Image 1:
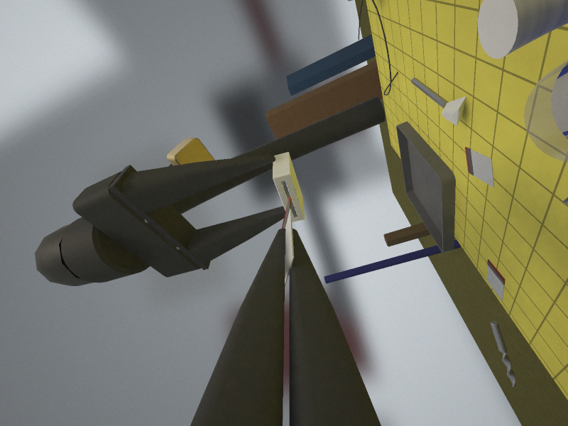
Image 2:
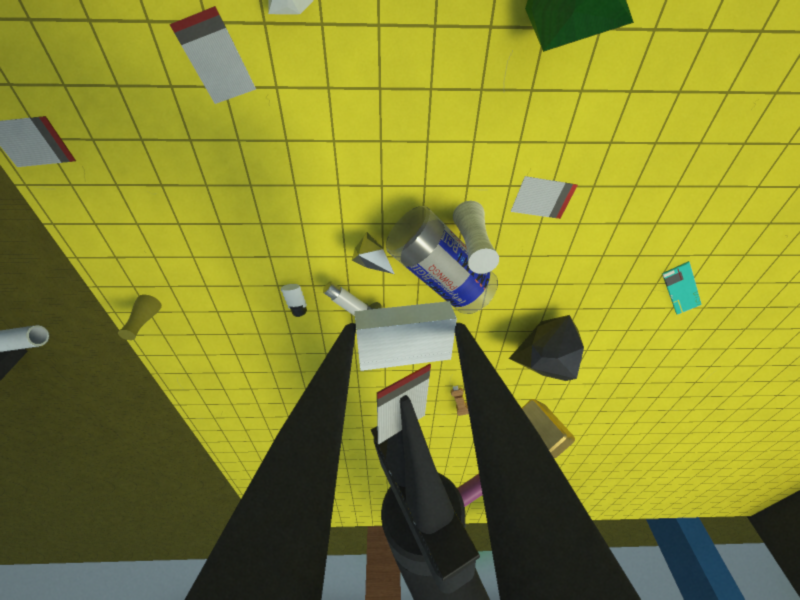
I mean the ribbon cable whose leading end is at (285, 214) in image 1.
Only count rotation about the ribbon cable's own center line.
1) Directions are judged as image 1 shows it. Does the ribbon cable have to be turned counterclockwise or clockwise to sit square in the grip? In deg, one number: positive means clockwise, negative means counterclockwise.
-8
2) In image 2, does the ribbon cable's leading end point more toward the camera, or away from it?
Toward
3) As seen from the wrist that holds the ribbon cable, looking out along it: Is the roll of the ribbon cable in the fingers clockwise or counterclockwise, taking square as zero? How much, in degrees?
Clockwise, 8 degrees
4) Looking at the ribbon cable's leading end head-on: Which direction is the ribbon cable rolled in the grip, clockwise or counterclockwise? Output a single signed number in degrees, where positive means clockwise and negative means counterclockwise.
-8
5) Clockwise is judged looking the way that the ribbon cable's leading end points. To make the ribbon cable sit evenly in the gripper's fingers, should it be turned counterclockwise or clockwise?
Counterclockwise
